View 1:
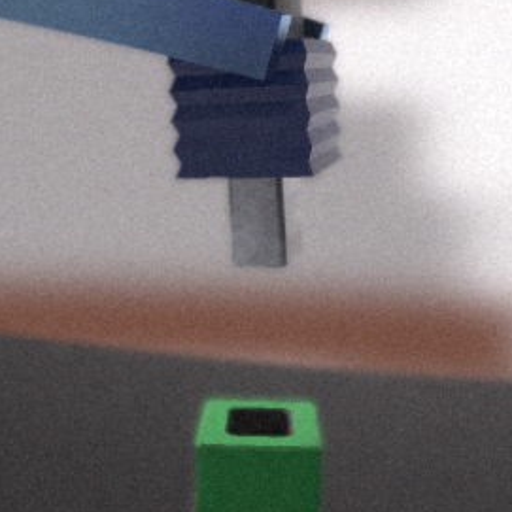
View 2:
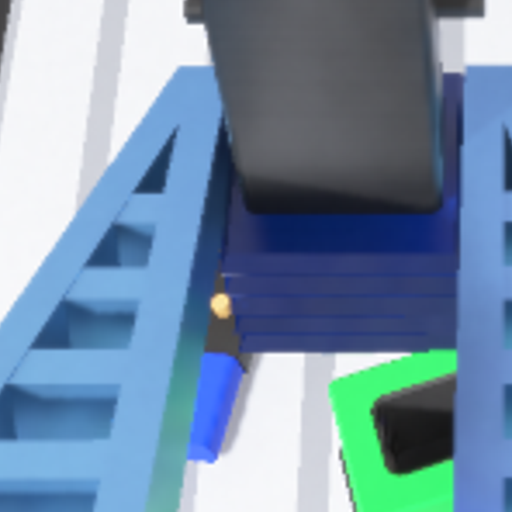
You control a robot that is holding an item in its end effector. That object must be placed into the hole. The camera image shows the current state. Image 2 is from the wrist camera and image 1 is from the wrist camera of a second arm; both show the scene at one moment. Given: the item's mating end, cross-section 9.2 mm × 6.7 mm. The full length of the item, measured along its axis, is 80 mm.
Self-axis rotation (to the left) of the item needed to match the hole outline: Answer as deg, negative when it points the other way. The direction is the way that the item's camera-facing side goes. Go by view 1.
-16.2

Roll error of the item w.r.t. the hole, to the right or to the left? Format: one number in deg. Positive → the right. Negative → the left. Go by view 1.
-16.2
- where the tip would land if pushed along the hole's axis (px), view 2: x=405, y=423
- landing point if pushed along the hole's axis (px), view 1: x=264, y=414
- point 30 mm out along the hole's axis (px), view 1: x=265, y=179

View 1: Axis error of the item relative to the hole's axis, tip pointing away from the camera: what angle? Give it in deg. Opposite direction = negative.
+5.8

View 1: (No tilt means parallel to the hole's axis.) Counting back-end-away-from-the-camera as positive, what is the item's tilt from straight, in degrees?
-5.8 degrees

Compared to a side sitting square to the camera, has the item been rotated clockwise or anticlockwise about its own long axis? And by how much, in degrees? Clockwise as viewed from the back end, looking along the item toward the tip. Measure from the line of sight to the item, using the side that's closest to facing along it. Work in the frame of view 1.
16.7 deg clockwise

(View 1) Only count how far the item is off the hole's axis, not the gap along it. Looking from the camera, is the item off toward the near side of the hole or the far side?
Far side

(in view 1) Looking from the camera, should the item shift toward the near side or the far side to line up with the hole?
Near side
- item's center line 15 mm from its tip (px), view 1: x=262, y=136
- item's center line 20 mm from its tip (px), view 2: x=351, y=201
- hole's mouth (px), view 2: x=434, y=421
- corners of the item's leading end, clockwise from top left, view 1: x=233, y=267, x=254, y=249, x=302, y=250, x=285, y=268
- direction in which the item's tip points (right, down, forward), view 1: [0.06, 0.98, 0.18]
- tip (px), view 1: x=269, y=258
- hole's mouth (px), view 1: x=259, y=421
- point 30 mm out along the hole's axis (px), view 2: x=378, y=255

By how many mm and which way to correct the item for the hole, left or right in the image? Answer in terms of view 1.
1 mm left

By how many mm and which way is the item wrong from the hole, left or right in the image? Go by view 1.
1 mm right

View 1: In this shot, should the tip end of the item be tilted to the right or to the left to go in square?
It should be tilted to the left.

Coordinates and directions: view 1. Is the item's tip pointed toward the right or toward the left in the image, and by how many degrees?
Toward the right, 4.6°
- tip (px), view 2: x=366, y=317
